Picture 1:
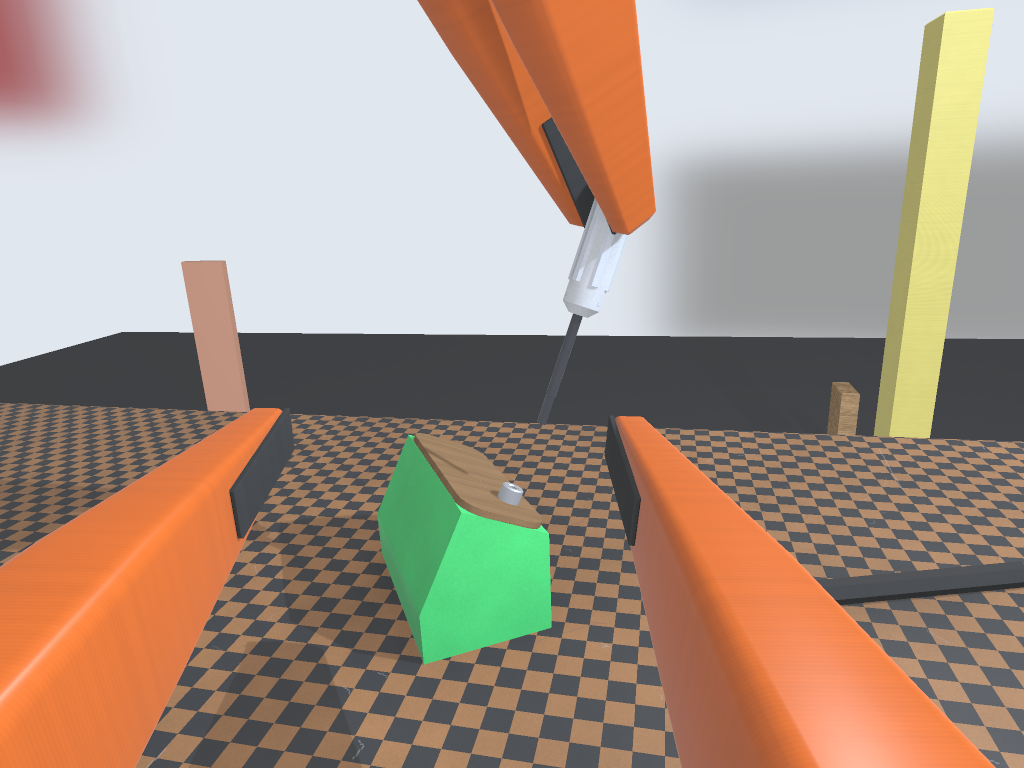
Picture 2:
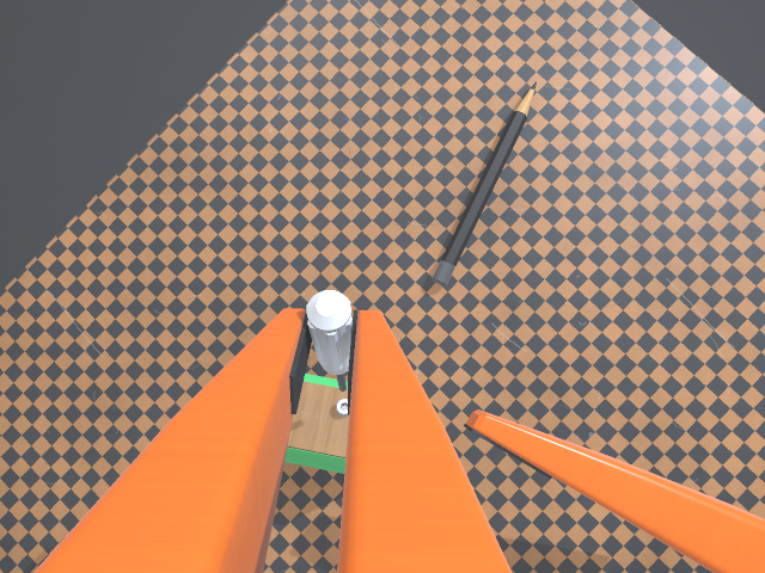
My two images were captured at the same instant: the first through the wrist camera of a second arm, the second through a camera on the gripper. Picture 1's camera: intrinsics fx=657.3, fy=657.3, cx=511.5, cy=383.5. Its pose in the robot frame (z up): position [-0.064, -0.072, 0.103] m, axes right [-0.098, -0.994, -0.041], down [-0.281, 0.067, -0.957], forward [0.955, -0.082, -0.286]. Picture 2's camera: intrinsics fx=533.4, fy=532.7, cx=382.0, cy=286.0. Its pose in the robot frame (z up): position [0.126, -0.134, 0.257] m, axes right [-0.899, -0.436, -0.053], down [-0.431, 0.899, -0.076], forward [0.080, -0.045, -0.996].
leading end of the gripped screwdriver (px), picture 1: (541, 423)
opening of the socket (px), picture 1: (513, 486)
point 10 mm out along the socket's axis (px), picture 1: (524, 459)
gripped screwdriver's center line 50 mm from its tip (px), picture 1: (590, 279)
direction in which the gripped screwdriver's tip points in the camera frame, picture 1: [-0.31, 0.94, 0.14]
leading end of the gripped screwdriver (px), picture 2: (343, 388)
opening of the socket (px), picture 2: (344, 406)
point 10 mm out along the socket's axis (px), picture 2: (343, 399)
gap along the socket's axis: 23.5 mm
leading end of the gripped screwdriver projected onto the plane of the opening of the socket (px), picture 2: (344, 405)
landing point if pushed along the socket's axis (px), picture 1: (514, 486)

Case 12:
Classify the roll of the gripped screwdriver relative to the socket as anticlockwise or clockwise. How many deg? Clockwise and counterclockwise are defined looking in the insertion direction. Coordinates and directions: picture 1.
Hard to tell from this view: somewhere between 9 deg clockwise and 31 deg anticlockwise. A closer look or another angle would help.

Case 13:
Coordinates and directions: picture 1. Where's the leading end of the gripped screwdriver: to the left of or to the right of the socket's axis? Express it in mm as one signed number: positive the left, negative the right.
-0.4

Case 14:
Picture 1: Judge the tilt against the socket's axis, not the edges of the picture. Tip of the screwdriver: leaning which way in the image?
Right

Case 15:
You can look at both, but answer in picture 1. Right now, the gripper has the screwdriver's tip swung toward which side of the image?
Right

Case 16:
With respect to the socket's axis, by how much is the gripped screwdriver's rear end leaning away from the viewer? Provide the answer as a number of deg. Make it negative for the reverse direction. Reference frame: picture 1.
-2

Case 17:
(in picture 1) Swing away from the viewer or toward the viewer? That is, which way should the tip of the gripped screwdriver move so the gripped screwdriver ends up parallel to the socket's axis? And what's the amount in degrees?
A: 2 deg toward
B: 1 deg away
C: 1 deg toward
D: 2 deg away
A

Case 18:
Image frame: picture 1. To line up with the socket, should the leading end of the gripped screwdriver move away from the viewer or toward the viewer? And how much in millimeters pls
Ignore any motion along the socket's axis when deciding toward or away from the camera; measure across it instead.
toward, 0.2 mm

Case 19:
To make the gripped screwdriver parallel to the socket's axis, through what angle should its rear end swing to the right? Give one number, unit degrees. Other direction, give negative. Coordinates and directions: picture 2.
1
